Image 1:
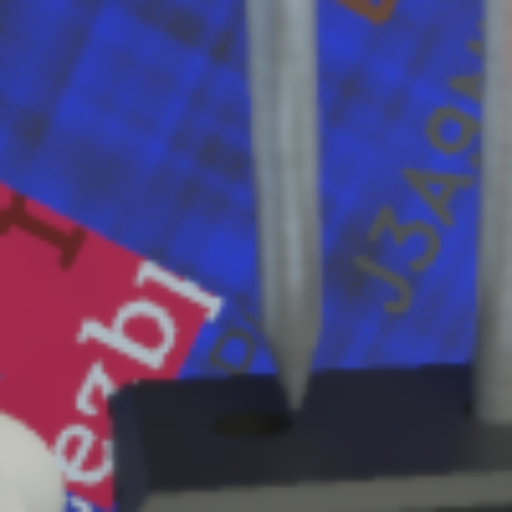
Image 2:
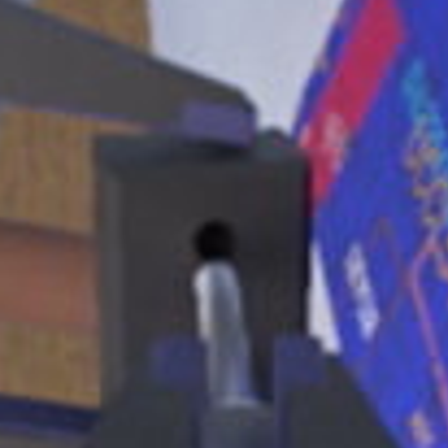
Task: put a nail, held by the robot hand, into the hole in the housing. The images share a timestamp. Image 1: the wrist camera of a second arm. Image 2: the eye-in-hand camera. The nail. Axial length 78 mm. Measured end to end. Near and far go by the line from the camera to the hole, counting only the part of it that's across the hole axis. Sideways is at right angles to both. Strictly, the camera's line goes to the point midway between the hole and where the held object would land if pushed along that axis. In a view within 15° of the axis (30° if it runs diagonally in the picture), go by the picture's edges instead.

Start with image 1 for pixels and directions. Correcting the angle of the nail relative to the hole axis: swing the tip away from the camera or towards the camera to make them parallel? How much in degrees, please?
7° towards
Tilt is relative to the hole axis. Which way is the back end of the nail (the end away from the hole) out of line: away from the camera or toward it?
Toward it
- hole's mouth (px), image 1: (252, 424)
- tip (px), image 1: (294, 408)
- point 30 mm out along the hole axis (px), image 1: (242, 56)
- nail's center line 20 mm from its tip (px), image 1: (286, 178)
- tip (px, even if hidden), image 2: (215, 268)
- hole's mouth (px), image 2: (215, 242)
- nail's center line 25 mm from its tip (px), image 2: (220, 314)
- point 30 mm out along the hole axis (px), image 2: (249, 301)
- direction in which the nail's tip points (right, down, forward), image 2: [0.00, -0.31, 0.95]
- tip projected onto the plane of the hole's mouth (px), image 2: (213, 266)
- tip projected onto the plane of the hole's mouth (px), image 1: (294, 423)
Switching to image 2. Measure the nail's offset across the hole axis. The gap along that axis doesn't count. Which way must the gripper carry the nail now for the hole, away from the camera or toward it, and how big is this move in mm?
Toward the camera, 3.0 mm.
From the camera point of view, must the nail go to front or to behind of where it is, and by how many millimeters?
To front, 3.0 mm
